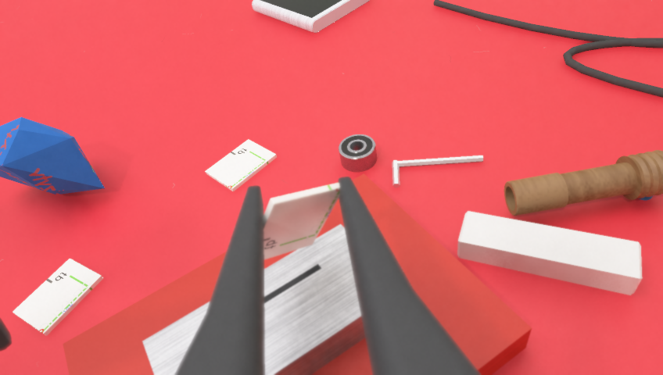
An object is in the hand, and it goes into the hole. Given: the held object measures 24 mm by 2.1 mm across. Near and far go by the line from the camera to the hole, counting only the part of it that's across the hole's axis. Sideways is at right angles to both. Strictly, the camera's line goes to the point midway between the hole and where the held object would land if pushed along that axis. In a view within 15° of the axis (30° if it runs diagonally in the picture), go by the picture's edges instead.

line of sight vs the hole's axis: 36 degrees
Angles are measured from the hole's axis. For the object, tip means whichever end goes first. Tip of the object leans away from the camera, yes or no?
Yes
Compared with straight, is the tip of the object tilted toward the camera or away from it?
The tip is tilted 14° away from the camera.
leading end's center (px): [280, 251]
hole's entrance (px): [290, 284]
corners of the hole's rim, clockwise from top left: [258, 300], [318, 263], [321, 268], [261, 305]
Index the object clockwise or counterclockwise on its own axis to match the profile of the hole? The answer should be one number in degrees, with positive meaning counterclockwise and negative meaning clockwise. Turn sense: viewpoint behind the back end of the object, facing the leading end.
1
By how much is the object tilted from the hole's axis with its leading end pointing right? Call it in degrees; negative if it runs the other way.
-25
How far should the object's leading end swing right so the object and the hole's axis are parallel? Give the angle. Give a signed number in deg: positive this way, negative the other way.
25
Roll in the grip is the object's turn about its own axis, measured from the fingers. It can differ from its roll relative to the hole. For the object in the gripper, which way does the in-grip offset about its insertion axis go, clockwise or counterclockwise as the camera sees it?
counterclockwise
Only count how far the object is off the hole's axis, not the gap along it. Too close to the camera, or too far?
Too far.
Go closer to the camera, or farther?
Closer.
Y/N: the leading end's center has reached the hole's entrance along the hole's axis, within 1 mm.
no
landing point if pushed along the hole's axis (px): [290, 278]
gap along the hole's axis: 16.0 mm
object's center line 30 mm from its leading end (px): [307, 196]
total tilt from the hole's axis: 28 degrees
